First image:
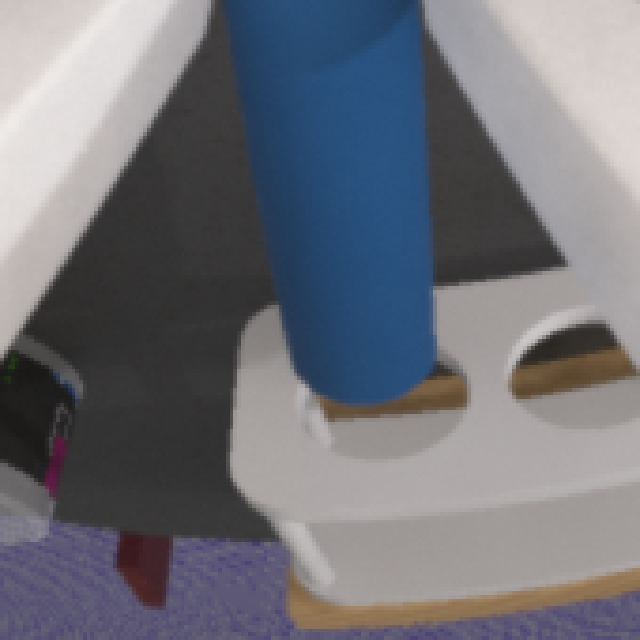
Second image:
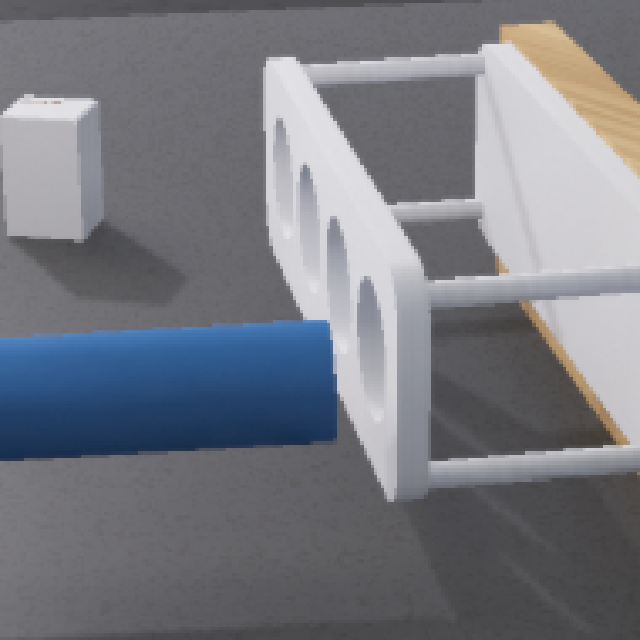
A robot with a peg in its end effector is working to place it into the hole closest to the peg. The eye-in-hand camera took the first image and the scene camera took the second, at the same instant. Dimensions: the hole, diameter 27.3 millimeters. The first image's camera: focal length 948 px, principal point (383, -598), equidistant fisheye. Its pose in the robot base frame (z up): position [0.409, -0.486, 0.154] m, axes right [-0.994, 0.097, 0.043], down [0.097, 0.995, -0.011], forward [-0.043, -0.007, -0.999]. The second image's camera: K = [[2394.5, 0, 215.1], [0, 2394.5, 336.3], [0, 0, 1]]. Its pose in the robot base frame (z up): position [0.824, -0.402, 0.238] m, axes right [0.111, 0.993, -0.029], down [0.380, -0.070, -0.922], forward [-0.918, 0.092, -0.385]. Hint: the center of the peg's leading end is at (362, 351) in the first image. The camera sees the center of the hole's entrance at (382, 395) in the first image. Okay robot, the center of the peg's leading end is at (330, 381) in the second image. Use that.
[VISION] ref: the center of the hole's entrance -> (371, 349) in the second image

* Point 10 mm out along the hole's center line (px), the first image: (373, 367)
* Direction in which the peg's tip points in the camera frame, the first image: [0.05, 1.00, -0.01]
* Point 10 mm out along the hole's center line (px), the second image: (318, 353)
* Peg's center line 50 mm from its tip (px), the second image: (60, 396)
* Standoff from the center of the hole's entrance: 8.1 mm
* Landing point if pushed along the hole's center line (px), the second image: (373, 377)
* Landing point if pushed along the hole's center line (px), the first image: (369, 374)
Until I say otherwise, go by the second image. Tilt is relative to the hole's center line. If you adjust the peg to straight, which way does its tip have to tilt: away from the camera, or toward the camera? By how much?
Away from the camera, 3.9 degrees
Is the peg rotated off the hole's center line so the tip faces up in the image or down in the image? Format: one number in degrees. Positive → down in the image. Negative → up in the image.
1.5
